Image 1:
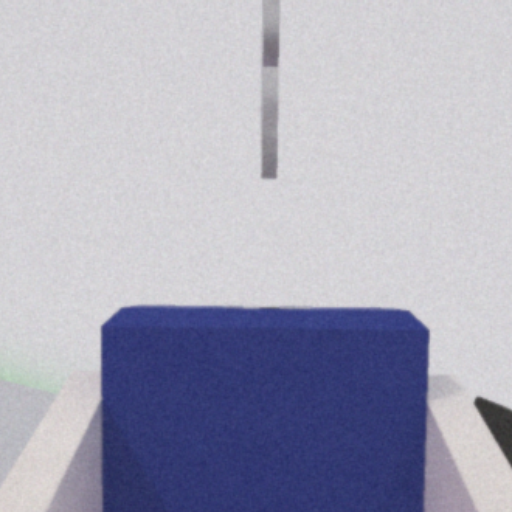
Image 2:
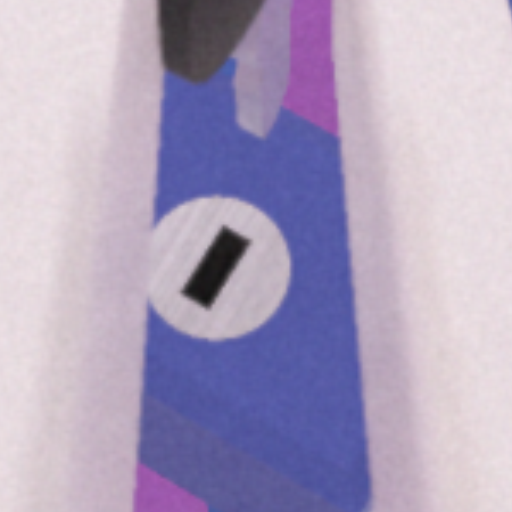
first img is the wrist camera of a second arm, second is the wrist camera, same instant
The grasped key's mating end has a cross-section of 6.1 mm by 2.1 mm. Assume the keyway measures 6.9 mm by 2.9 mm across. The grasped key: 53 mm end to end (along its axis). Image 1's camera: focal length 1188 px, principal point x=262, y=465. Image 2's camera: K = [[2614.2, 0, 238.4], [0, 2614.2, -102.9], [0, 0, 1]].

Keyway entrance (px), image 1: x=268, y=307
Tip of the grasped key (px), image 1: x=269, y=178
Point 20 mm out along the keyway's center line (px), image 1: x=269, y=152
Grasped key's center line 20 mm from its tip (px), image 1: x=270, y=24
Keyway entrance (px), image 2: x=216, y=267
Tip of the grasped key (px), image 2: x=258, y=123
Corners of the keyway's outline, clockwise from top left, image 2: x=222, y=224, x=252, y=241, x=209, y=311, x=179, y=293
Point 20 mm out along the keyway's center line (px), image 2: x=212, y=185
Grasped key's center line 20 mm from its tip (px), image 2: x=258, y=20
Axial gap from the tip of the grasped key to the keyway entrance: 17 mm
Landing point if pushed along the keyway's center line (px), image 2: x=258, y=198
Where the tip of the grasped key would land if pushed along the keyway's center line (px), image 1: x=267, y=306
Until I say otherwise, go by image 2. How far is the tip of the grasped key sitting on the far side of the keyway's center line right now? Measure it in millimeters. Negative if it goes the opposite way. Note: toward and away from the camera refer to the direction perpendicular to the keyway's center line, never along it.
6
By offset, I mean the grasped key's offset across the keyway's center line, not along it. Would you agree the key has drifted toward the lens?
No
